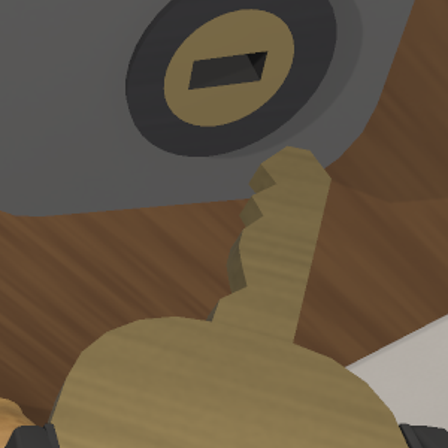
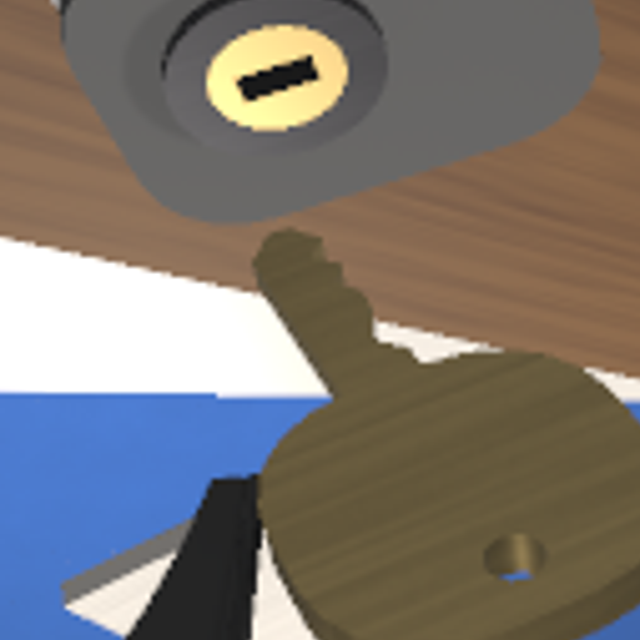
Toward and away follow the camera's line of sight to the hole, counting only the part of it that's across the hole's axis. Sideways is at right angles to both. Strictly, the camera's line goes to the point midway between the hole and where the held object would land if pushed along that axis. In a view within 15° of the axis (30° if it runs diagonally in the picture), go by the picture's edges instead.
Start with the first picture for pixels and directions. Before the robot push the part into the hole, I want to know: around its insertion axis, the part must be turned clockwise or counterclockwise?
Counterclockwise

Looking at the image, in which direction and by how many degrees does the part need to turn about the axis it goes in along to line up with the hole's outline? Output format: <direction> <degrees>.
counterclockwise 12

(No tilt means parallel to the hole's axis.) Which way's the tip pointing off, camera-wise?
Toward the camera.

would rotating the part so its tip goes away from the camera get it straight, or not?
yes

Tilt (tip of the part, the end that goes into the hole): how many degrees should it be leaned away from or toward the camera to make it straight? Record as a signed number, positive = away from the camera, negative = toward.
2°

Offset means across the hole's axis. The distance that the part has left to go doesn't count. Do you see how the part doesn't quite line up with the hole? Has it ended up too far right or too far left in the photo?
It's ended up too far right.

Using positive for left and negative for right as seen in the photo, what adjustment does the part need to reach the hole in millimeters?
+2 mm

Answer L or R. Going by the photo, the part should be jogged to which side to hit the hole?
L

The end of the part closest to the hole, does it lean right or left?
It leans right.

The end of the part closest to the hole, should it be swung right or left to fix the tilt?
It should be swung left.

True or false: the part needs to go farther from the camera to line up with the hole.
False

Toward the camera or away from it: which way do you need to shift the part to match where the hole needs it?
Toward

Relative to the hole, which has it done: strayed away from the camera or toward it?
away
